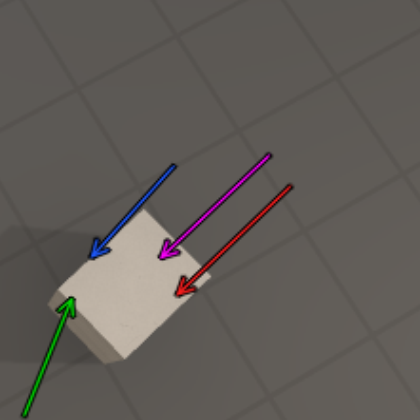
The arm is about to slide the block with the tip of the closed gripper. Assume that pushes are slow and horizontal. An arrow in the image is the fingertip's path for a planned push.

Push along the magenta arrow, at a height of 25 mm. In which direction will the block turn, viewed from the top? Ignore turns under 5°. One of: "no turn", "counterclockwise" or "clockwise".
no turn
